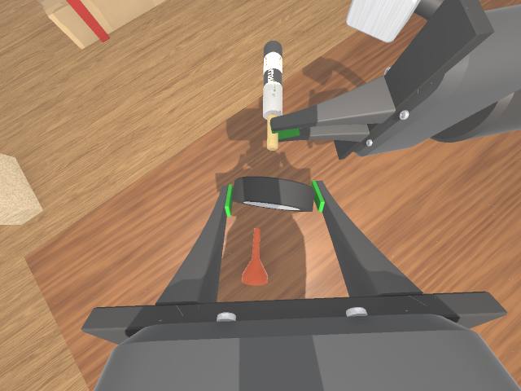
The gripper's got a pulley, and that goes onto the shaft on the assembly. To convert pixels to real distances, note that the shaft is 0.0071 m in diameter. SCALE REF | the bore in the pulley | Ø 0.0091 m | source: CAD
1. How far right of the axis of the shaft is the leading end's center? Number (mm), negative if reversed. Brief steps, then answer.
Leading end at [273, 186], shaft at [272, 149]
Gap along the axis ≈ 25.7 mm
Pushed straight on, it lands at [274, 146]
Its miss has a component of 1.5 px right
Scale that way ≈ 1.55 px/mm
Offset = 1.5 / 1.55 = 1.0 mm
Answer: 1.0
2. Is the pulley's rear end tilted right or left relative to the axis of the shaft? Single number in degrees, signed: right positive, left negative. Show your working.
Leading end at [273, 186]
10 mm back along its center line: [271, 202]
If it were straight, that would be at [273, 202]
The difference has a component of 2.1 px left
At about 1.66 px/mm, that's 2.1 / 1.66 = 1.3 mm
Its rear end leans asin(1.3 / 10) = 7° that way, so its leading end points right
Answer: -7
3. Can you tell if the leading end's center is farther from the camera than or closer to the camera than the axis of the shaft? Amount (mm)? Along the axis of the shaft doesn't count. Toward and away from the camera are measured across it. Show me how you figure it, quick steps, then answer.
Leading end at [273, 186], shaft at [272, 149]
Gap along the axis ≈ 25.7 mm
Pushed straight on, it lands at [274, 146]
Its miss has a component of 2.4 px closer to the camera
Scale that way ≈ 0.67 px/mm
Offset = 2.4 / 0.67 = 3.6 mm
Answer: closer, 3.6 mm
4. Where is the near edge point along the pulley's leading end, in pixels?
[274, 177]
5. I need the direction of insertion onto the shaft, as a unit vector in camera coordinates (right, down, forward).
[0.01, -0.99, 0.17]
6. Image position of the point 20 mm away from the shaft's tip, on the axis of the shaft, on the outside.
[272, 178]
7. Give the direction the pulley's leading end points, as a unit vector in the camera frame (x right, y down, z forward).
[0.14, -0.98, 0.12]
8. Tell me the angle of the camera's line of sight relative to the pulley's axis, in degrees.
79°
